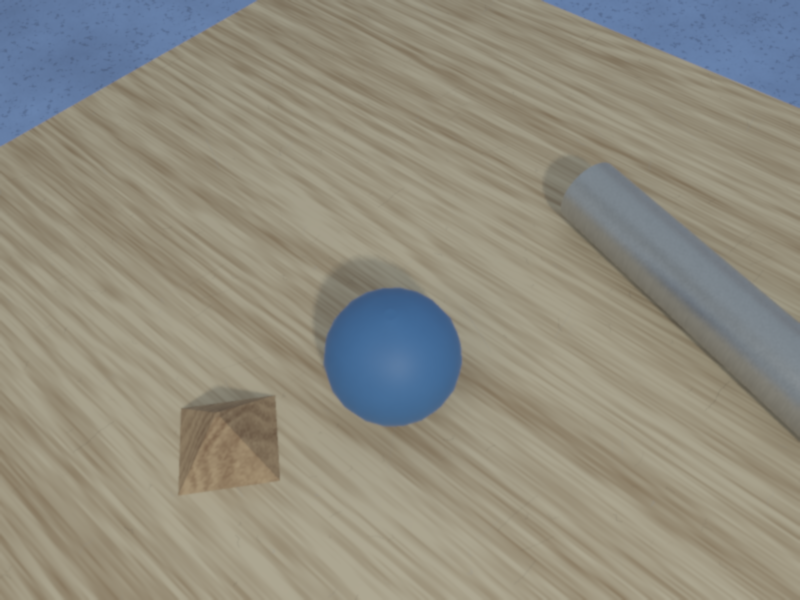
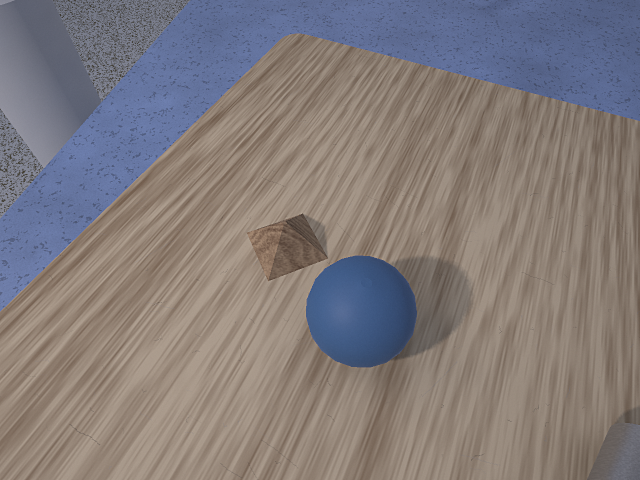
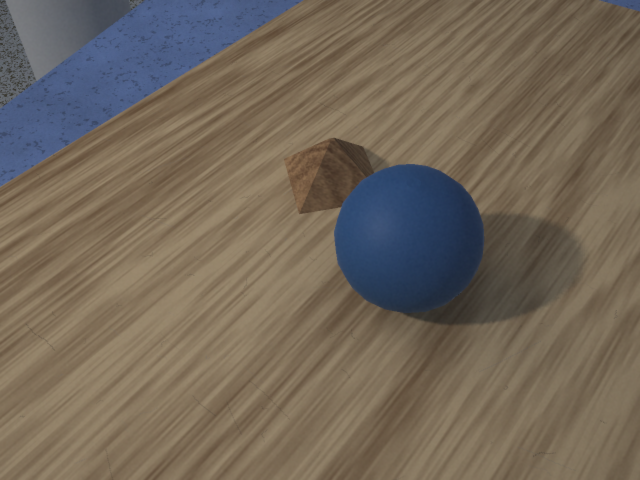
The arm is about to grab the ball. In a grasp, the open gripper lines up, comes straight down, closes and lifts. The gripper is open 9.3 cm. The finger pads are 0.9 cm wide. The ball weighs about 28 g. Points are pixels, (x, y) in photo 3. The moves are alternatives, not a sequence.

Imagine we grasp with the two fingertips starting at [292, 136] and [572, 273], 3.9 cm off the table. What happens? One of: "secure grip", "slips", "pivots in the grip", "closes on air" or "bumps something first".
slips

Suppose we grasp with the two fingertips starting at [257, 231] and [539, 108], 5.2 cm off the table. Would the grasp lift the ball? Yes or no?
No

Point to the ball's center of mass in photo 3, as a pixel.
[408, 238]

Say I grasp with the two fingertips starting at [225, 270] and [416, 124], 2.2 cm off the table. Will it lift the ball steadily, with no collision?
No.

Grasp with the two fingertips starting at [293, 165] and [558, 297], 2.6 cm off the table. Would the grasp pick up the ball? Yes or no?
Yes

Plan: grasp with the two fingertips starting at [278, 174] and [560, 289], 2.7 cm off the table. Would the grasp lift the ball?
Yes.
